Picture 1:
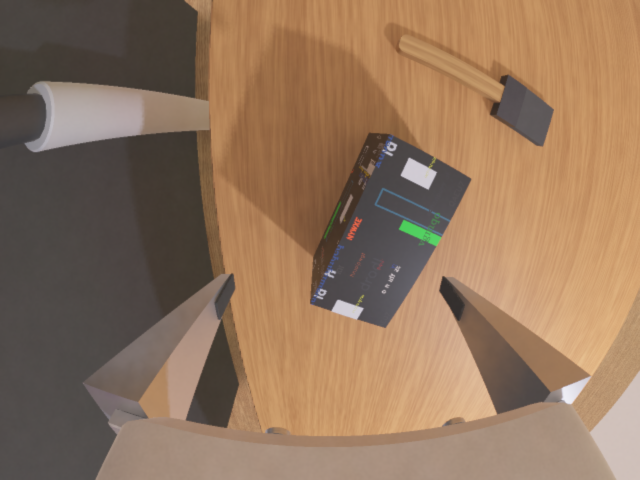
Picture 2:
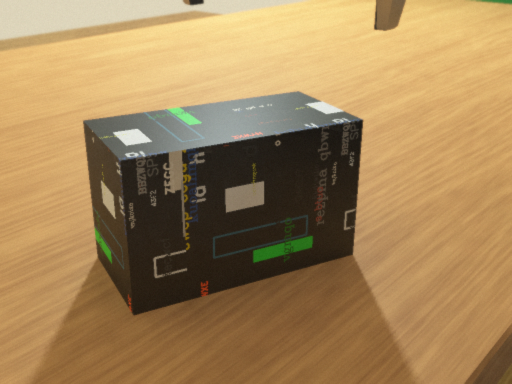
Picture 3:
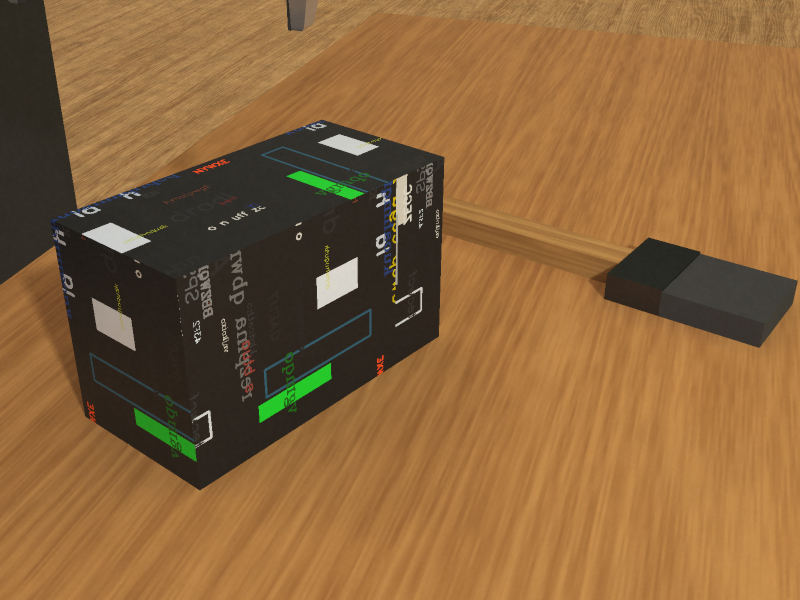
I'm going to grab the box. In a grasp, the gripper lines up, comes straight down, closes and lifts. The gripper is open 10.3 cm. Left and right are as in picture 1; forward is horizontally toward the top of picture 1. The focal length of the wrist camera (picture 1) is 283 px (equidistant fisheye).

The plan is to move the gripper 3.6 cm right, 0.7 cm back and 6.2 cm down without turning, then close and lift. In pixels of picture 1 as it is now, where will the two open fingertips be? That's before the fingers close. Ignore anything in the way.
[312, 245] and [452, 247]

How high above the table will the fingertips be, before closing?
7.7 cm

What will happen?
It's held firmly, and lifts cleanly.

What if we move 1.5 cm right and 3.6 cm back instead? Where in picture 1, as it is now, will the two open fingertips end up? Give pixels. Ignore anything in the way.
[270, 337] and [450, 334]

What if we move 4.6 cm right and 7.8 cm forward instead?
[330, 110] and [537, 139]

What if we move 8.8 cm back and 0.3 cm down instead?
[258, 389] and [408, 389]

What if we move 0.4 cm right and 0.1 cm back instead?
[242, 283] and [447, 285]

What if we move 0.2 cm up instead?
[233, 282] and [441, 285]

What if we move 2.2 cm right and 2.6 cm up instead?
[269, 314] and [499, 308]

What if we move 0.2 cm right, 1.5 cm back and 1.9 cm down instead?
[249, 286] and [426, 288]
